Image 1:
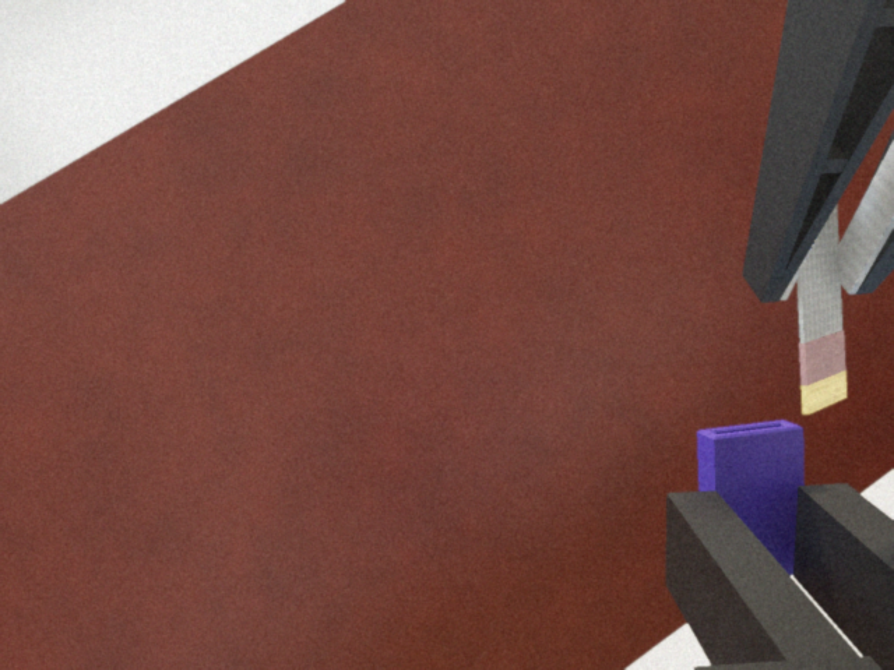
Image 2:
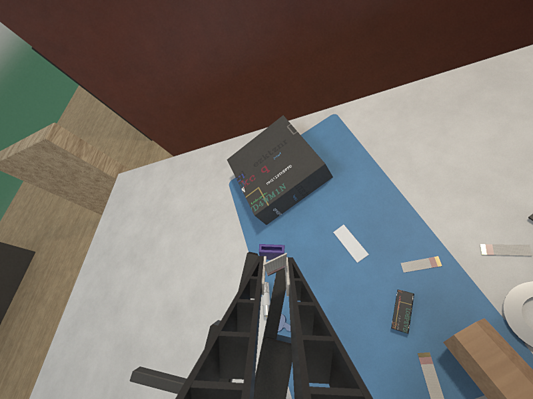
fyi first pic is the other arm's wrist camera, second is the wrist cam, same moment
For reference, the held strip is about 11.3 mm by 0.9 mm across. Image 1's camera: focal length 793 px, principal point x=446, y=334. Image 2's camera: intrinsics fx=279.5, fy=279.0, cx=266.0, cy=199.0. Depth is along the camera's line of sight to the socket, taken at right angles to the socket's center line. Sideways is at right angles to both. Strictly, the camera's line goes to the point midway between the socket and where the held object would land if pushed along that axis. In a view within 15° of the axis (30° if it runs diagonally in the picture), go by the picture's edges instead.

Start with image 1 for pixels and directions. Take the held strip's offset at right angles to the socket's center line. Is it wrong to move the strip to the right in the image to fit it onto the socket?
Yes

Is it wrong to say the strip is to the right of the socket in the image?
No

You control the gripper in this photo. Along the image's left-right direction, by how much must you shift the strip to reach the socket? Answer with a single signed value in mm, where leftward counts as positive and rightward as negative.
+11 mm

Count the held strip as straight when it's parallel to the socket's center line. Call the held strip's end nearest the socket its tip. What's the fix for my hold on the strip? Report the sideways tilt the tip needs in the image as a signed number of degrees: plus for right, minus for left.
-2°

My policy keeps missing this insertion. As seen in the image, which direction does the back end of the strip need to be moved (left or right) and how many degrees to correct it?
Right, 2 degrees

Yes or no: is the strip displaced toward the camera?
Yes

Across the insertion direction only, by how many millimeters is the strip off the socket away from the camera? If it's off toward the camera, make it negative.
-10 mm
